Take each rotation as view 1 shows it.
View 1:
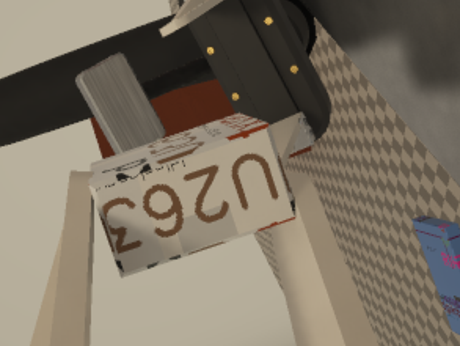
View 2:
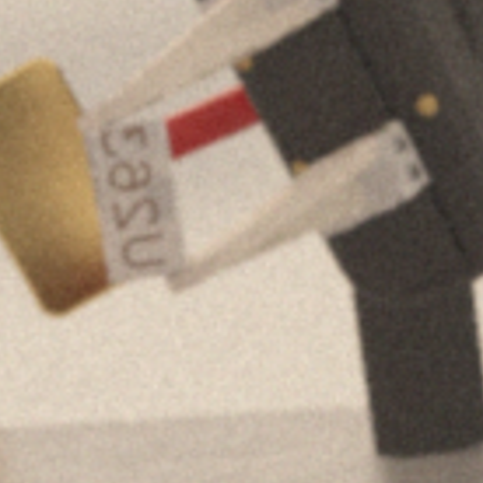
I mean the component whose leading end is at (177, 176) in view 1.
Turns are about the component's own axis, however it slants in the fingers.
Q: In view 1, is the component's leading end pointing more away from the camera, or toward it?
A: away

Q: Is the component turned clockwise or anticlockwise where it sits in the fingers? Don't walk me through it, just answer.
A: anticlockwise
